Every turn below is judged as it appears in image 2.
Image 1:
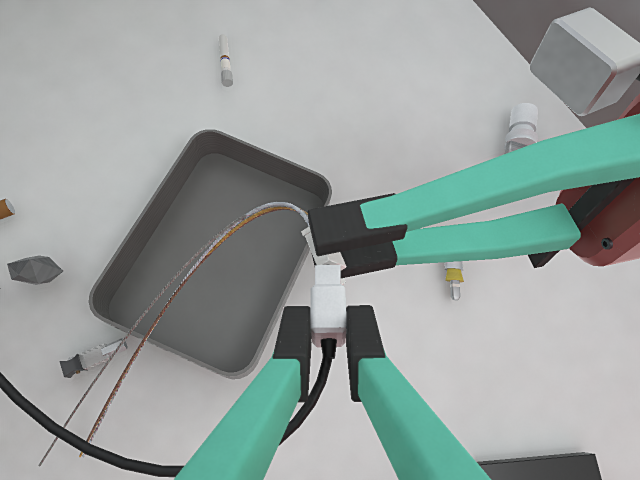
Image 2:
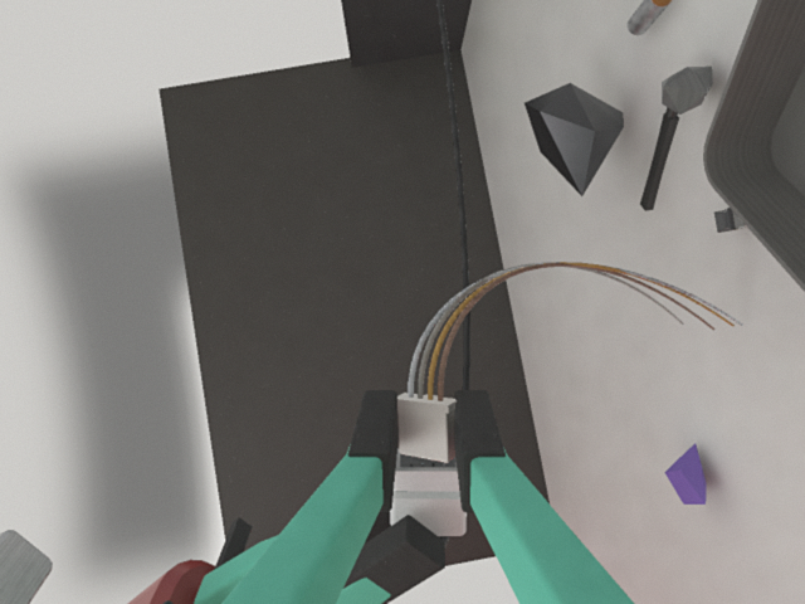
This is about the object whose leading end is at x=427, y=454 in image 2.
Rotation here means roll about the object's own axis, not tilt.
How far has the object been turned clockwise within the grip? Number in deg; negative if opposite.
30
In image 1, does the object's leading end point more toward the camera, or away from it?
Toward
